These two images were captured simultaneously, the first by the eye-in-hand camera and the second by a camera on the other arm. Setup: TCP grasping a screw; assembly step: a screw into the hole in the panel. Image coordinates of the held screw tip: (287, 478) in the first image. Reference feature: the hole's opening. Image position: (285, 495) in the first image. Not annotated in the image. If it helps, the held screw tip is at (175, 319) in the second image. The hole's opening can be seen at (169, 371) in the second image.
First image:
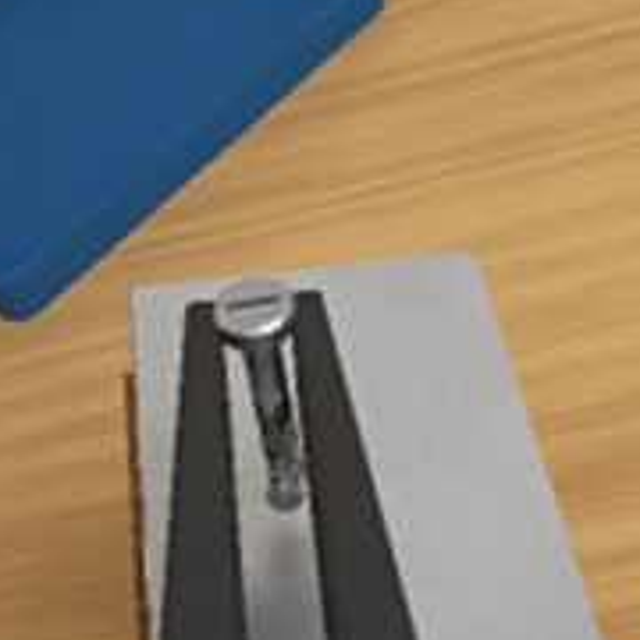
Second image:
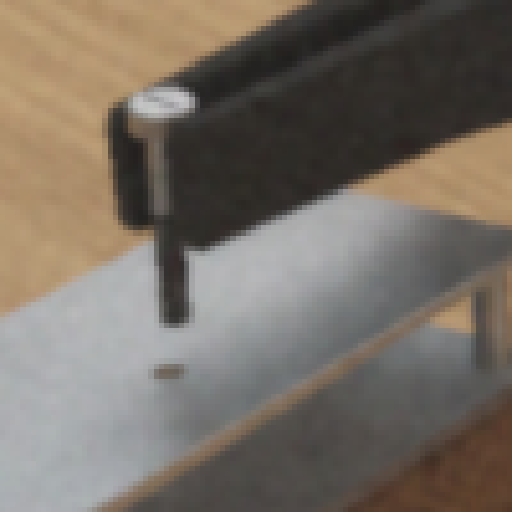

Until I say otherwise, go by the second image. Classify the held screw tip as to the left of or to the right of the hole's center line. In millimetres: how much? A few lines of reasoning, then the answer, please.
Tip at (175, 319), hole at (169, 371)
Gap along the axis ≈ 5.7 mm
Pushed straight in, it lands at (180, 364)
Its miss has a component of 12.0 px to the right
Scale that way ≈ 8.63 px/mm
Offset = 12.0 / 8.63 = 1.4 mm
Answer: 1.4 mm right
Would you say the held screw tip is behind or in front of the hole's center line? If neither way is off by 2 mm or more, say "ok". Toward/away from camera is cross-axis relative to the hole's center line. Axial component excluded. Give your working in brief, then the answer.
The second image: tip at (175, 319), hole at (169, 371)
The first image: tip at (287, 478), hole at (285, 495)
Let g be the gap along the axis, d the offset away from the second image's camera, and s the offset to the right in the second image
s ≈ 1.4 mm
In the second image it looks 5.8 mm out along the axis: 0.9 g + 0.43 d = 5.8
In the first image it looks 1.7 mm out along the axis: 0.59 g - 0.51 d - 0.63 s = 1.7
Solving: g = 5.7 mm, d = 1.5 mm
Answer: ok
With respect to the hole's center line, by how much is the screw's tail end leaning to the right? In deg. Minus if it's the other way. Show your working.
Tip at (175, 319)
20 mm back along its center line: (164, 161)
If it were straight, that would be at (154, 157)
The difference has a component of 9.7 px to the right
At about 9.0 px/mm, that's 9.7 / 9.0 = 1.1 mm
Its tail end leans asin(1.1 / 20) = 3° that way, so its tip points to the left
Answer: 3
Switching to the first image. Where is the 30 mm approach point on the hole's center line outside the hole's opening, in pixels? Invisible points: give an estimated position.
(276, 307)
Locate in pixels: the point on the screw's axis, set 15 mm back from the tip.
(269, 386)
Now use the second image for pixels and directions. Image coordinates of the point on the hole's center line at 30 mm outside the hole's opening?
(137, 126)
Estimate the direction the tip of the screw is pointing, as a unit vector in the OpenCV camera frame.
[0.04, 0.85, 0.53]
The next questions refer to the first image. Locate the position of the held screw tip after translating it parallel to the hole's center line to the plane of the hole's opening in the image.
(288, 510)
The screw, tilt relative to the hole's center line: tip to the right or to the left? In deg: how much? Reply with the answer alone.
5 degrees right
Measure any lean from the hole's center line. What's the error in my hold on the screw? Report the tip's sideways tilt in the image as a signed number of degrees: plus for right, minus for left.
5°
